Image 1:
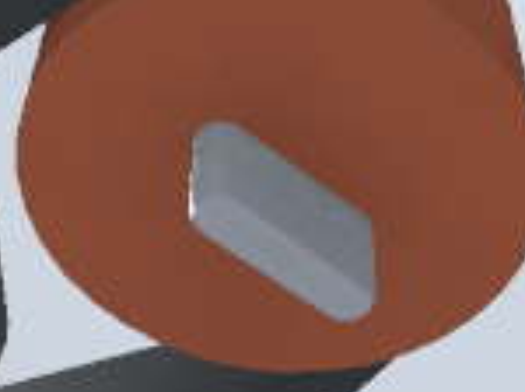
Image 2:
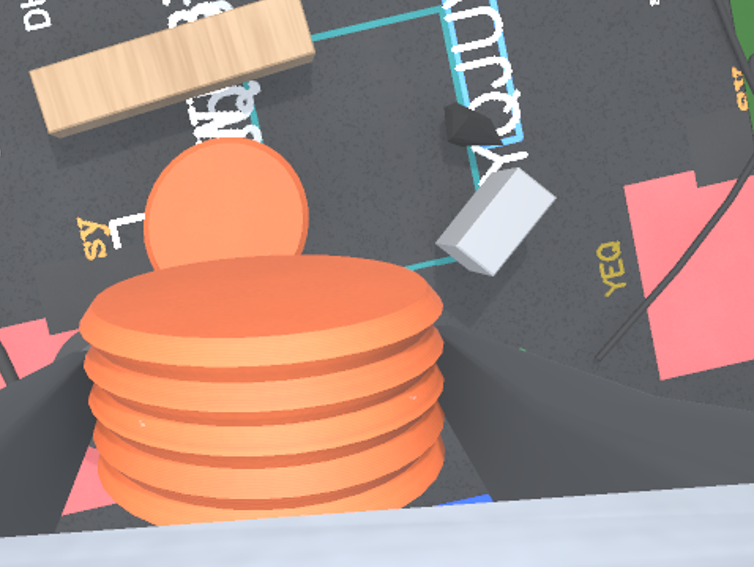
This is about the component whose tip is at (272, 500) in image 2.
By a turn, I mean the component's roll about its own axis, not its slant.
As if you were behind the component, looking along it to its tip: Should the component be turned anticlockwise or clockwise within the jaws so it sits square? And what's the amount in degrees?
Anticlockwise, 14°
